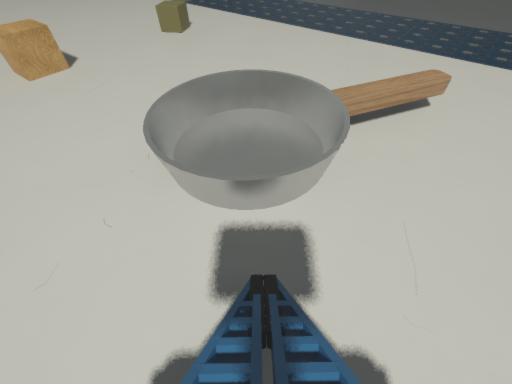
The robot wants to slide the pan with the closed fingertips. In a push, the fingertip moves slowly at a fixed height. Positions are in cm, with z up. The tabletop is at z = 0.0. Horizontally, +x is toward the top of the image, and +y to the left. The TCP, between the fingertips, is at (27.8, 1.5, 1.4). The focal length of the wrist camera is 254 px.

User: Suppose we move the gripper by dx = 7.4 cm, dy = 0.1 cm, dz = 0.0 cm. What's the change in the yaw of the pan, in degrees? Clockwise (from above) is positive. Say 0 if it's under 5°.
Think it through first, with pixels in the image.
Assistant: The push goes from (263, 281) to (260, 173).
In the image, it goes mostly up.
The center of mass is at (259, 135).
The push's line passes through the center of mass.
Pushing up, through the center of mass, slides it with almost no turn.
Answer: 0
